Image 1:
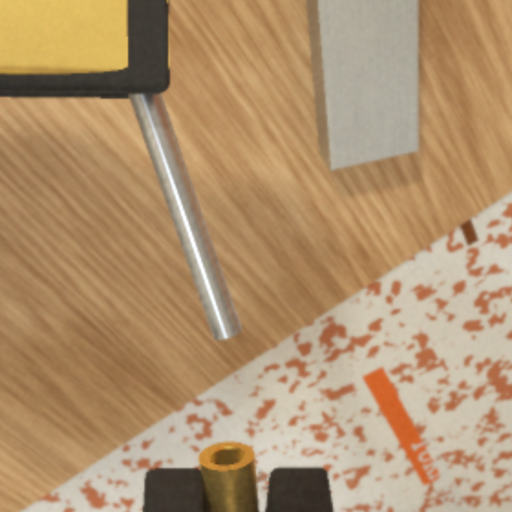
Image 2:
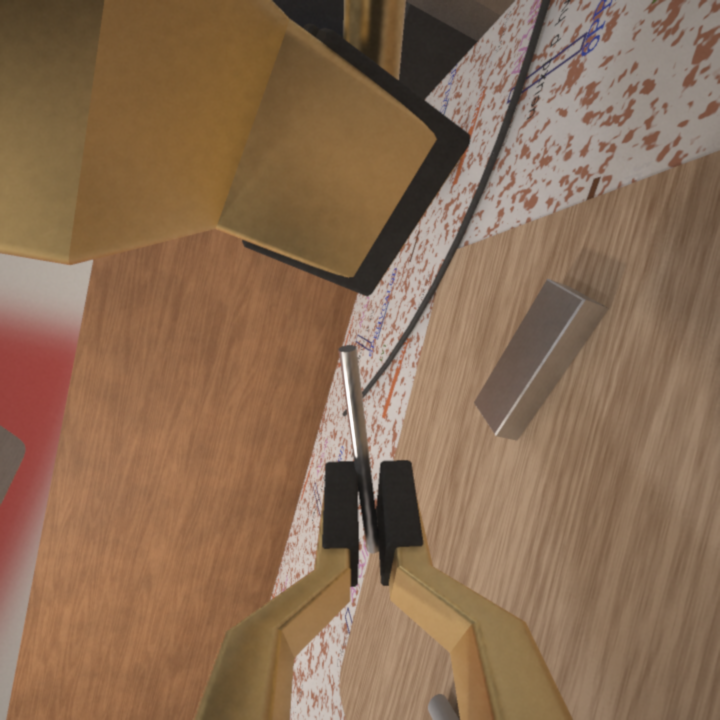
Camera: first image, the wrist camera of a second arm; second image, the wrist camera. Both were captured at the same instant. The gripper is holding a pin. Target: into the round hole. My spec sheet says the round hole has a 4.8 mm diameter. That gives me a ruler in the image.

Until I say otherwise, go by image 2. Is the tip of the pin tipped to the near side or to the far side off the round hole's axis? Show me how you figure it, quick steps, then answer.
Tip at (347, 348)
50 mm back along its center line: (369, 515)
If it were straight, that would be at (342, 485)
The difference has a component of 32.5 px to the near side
At about 3.1 px/mm, that's 32.5 / 3.1 = 10.5 mm
Its back end leans asin(10.5 / 50) = 12° that way, so its tip points to the far side
Answer: far side
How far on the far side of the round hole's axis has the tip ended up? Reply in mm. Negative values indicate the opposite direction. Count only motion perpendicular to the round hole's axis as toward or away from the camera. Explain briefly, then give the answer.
Image 2: tip at (347, 348), round hole at (360, 271)
Image 1: tip at (228, 334), round hole at (226, 455)
Let g be the gap along the axis, d the offset away from image 2's camera, and s the offset to the right in image 2
s ≈ -1.9 mm
In image 2 it looks 16.7 mm out along the axis: 0.92 g - 0.4 d - 0.01 s = 16.7
In image 1 it looks 1.7 mm across the axis (right is positive): 0.98 d - 0.21 s = 1.7
Solving: g = 18.7 mm, d = 1.3 mm
Answer: 1.3
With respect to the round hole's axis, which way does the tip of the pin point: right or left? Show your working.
Tip at (347, 348)
50 mm back along its center line: (369, 515)
If it were straight, that would be at (342, 485)
The difference has a component of 27.3 px right
At about 3.48 px/mm, that's 27.3 / 3.48 = 7.8 mm
Its back end leans asin(7.8 / 50) = 9° that way, so its tip points left
Answer: left
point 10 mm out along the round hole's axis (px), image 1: (220, 391)
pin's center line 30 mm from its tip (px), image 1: (152, 117)
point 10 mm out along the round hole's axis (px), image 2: (357, 317)
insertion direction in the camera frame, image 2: [0.05, -0.80, -0.60]
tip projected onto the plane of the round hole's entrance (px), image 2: (350, 268)
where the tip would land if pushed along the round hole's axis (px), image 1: (238, 460)
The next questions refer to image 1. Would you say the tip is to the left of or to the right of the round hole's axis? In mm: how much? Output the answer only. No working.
right, 1.7 mm
